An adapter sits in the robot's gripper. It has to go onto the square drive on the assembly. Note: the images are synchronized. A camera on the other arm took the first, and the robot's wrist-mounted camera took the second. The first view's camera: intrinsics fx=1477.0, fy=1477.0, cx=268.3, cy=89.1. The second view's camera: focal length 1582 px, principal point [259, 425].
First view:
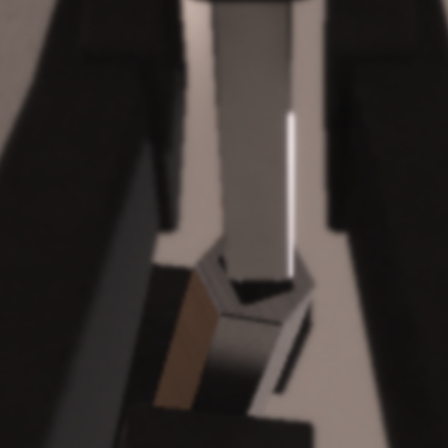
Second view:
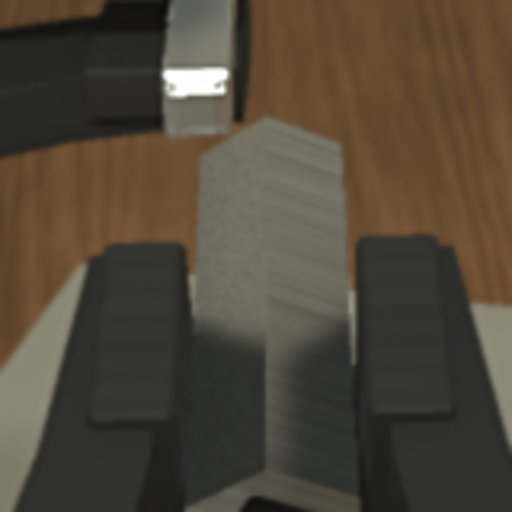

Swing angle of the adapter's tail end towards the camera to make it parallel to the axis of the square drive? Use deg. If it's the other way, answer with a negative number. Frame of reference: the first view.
0
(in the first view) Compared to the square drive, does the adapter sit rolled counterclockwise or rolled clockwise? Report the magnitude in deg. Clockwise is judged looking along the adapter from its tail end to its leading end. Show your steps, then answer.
Across its leading end, its midline runs from [207, 288] to [303, 258]
Matched to the square drive, that would run from [203, 267] to [309, 279]
So it's rolled about 26° clockwise
Answer: Clockwise, 26°
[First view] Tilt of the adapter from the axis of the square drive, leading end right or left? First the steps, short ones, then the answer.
Leading end at [256, 273]
30 mm back along its center line: [210, 403]
If it were straight, that would be at [260, 402]
The difference has a component of 49.3 px left
At about 8.01 px/mm, that's 49.3 / 8.01 = 6.2 mm
Its tail end leans asin(6.2 / 30) = 12° that way, so its leading end points right
Answer: Right
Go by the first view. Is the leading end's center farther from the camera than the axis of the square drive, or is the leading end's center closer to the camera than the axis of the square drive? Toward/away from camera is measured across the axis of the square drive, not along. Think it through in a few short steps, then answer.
The first view: leading end at [256, 273], square drive at [258, 259]
The second view: leading end at [274, 179], square drive at [196, 110]
Let g be the gap along the axis, d the offset away from the first view's camera, and s the offset to the right in the first view
s ≈ -0.3 mm
In the first view it looks 1.5 mm out along the axis: 0.54 g - 0.84 d = 1.5
In the second view it looks 7.1 mm across the axis (right is positive): 0.99 d - 0.1 s = 7.1
Solving: g = 13.9 mm, d = 7.1 mm
Answer: Farther
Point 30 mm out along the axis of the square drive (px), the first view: [262, 402]
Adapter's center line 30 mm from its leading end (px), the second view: [275, 437]
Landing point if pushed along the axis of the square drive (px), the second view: [273, 112]
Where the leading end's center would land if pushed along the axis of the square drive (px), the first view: [254, 200]
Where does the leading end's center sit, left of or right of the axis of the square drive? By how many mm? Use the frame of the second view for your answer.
Right, 7.1 mm
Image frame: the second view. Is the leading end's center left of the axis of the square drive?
No
